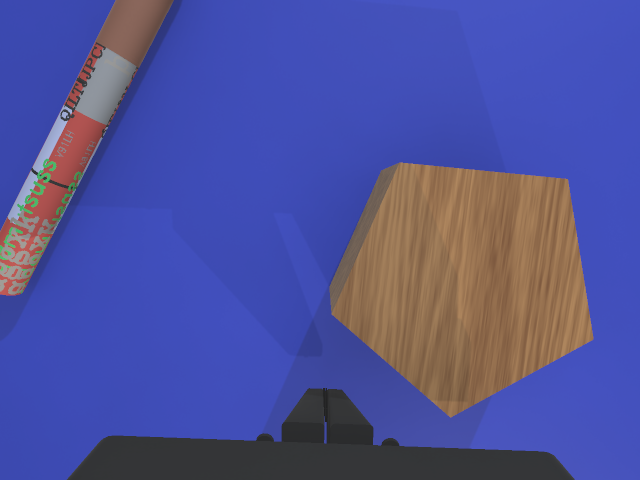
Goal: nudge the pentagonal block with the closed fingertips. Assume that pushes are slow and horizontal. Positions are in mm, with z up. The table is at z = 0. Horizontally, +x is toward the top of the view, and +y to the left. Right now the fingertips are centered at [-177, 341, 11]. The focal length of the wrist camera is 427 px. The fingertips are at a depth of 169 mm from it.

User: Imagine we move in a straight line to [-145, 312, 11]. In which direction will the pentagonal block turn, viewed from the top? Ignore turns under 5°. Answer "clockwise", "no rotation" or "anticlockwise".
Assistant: no rotation
